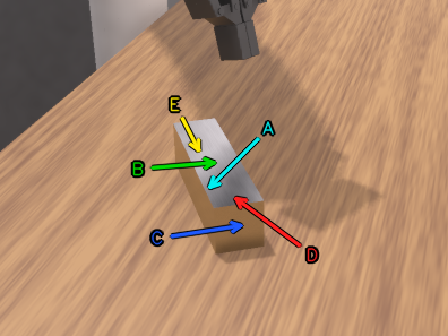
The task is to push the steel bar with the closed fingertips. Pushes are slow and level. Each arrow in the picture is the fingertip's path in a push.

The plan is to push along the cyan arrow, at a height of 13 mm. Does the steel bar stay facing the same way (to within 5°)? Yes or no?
No
